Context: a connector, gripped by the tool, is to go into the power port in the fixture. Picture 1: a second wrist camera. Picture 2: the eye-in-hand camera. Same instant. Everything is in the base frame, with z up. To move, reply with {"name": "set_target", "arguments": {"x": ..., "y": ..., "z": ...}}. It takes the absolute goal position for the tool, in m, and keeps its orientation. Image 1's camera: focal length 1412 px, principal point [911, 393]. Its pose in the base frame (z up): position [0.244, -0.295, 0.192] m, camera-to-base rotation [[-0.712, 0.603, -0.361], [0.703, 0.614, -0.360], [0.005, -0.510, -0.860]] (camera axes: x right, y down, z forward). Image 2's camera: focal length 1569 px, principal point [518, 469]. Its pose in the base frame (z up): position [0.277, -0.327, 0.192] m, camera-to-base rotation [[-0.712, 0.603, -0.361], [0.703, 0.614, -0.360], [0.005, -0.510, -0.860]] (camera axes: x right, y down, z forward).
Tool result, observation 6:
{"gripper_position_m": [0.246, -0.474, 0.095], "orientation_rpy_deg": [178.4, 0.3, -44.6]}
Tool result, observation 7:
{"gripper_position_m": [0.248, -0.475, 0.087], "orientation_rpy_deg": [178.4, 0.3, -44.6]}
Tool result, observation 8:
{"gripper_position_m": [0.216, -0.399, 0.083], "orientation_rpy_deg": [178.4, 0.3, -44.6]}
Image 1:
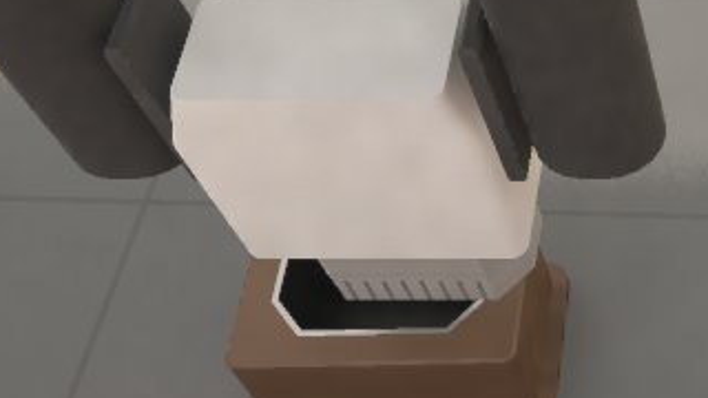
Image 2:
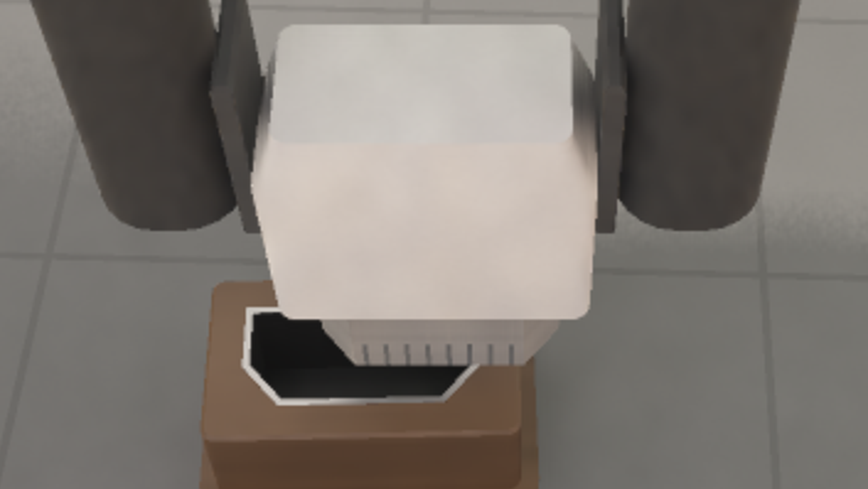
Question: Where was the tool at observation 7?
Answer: [0.248, -0.475, 0.087]
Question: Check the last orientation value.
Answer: [178.4, 0.3, -44.6]
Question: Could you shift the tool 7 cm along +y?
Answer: {"name": "set_target", "arguments": {"x": 0.216, "y": -0.329, "z": 0.083}}
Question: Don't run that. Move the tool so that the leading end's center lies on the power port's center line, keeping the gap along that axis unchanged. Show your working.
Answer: Now at [0.216, -0.399, 0.083]
Move by [0.005, -0.008, 0.000]
x: 0.216 + 0.005 = 0.221
y: -0.399 - 0.008 = -0.407
z: 0.083 + 0.000 = 0.083
So: {"name": "set_target", "arguments": {"x": 0.221, "y": -0.407, "z": 0.083}}
